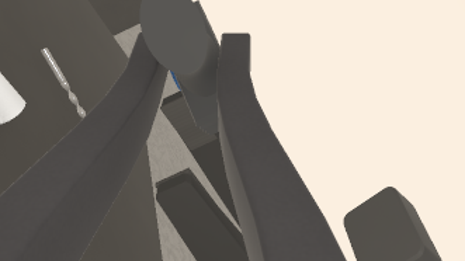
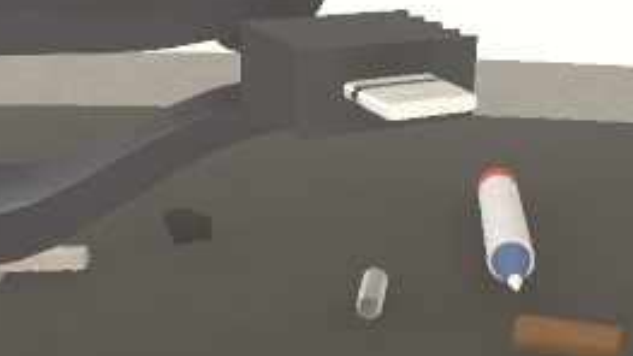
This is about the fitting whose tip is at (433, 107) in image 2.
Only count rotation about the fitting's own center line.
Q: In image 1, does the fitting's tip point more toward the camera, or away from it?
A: Away
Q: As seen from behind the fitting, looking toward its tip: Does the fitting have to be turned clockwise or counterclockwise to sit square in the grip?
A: Clockwise
